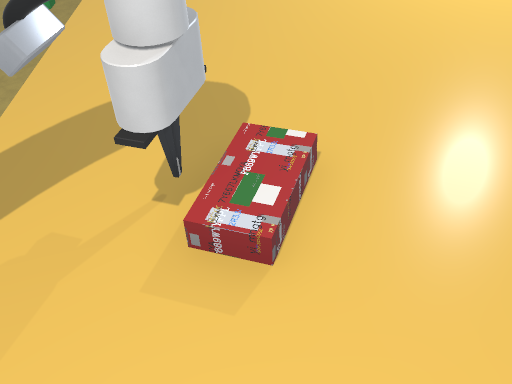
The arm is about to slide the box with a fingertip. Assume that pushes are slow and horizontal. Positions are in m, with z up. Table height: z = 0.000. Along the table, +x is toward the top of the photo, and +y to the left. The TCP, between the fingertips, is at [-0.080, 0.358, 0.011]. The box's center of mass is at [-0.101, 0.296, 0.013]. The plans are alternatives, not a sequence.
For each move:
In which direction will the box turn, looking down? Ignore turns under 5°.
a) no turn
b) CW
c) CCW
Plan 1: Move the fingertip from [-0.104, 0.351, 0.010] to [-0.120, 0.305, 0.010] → c
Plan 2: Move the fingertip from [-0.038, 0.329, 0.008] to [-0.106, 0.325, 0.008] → c
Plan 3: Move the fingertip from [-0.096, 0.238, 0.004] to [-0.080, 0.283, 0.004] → c
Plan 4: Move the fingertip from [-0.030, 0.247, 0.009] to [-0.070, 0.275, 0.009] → a
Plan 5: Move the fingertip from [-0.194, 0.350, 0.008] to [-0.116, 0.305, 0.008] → a
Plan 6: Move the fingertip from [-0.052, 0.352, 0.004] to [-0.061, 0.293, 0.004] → b
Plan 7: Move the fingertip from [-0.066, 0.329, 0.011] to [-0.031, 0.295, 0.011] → b
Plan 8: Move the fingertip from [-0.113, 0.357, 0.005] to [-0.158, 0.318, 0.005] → c
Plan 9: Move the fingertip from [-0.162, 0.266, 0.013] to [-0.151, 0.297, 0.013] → b
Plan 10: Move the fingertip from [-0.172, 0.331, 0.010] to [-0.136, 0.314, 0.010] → a
